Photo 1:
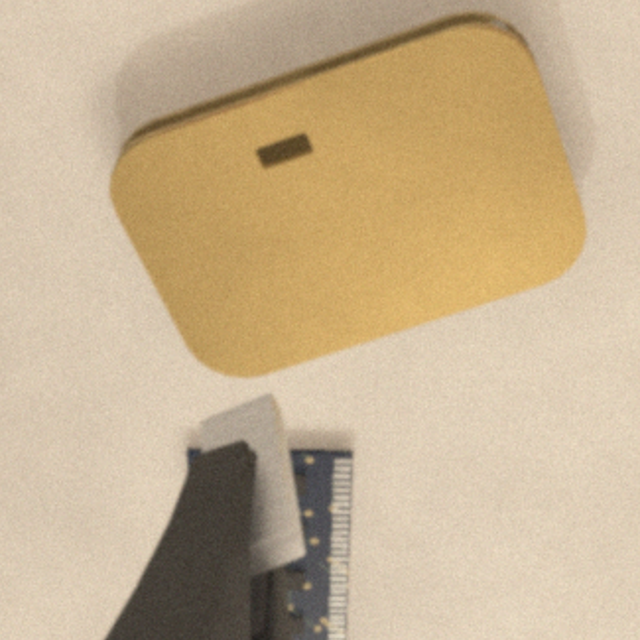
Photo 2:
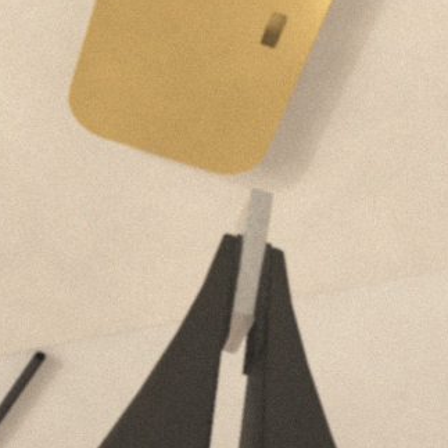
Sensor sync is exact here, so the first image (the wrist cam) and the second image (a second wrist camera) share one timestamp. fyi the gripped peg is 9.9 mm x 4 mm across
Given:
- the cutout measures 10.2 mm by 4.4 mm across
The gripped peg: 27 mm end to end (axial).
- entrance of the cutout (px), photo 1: [284, 151]
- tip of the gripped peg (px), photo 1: [241, 418]
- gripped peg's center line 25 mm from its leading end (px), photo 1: [255, 544]
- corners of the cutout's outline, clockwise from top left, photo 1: [253, 149], [305, 131], [314, 152], [263, 170]
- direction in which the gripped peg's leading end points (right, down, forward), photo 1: [-0.19, -0.44, 0.88]
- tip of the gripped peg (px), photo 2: [254, 209]
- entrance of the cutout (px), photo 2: [274, 30]
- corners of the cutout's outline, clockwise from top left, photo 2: [272, 10], [288, 16], [275, 49], [259, 43]
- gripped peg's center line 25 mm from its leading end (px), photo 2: [235, 320]
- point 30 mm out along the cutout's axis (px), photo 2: [267, 83]
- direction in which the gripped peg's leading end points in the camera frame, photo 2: [0.00, -0.60, 0.80]
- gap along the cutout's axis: 8.22 cm
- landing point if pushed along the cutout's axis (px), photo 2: [276, 24]
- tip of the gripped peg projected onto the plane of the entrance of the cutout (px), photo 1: [275, 153]
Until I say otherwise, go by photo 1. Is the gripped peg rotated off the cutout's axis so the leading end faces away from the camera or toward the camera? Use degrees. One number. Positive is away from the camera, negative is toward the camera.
+4
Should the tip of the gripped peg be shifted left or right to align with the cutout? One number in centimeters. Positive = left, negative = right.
-0.16
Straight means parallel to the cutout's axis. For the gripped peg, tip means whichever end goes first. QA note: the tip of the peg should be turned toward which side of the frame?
Right
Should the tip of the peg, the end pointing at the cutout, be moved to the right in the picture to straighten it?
Yes
